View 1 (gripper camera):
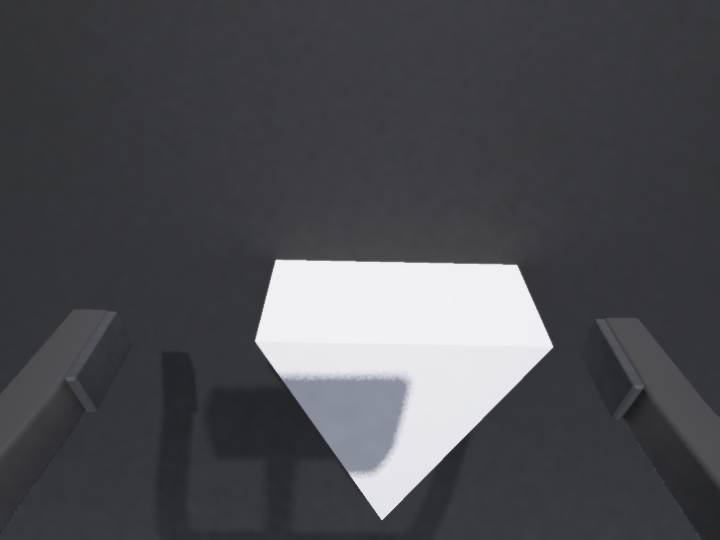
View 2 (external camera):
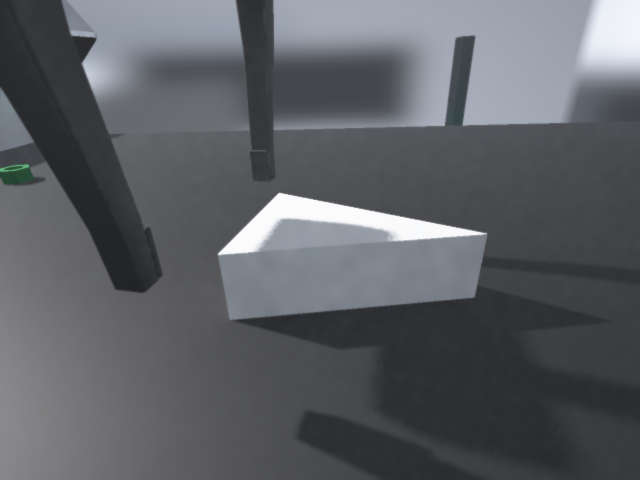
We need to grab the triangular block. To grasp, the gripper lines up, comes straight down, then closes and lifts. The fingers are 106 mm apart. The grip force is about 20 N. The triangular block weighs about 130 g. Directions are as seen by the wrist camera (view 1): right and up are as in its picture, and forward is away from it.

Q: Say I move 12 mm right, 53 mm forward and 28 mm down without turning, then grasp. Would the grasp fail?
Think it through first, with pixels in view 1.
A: Open fingertips: (241, 388) and (541, 392)
Their height above the table: 16 mm
Way in: clear.
The fingers overlap it by 18 mm from their tips.
Width at the pads: 48 mm
Once gripped, the pads press on it about 20° from head-on.
Weight: about 130 g
Center of mass: (391, 377), 8 mm horizontally from the middle of where it's gripped
The pads can hold that.
Answer: No

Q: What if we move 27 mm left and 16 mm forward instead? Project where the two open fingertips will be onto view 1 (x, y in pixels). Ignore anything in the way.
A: (58, 319) and (454, 325)

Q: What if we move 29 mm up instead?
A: (126, 202) and (585, 210)

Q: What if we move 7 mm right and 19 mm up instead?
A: (156, 246) and (615, 253)

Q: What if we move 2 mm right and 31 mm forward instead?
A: (188, 313) and (538, 319)

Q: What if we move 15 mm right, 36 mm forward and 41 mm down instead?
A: (234, 443) and (571, 448)

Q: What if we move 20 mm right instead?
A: (214, 326) and (673, 333)
